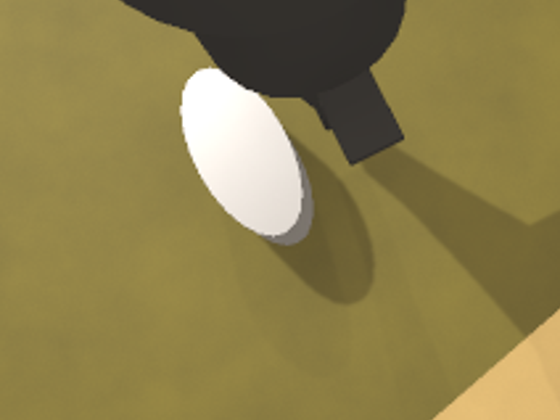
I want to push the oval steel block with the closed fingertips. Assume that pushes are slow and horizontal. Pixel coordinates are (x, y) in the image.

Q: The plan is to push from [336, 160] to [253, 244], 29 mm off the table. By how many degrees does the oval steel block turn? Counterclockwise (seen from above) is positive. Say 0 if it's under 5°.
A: -41
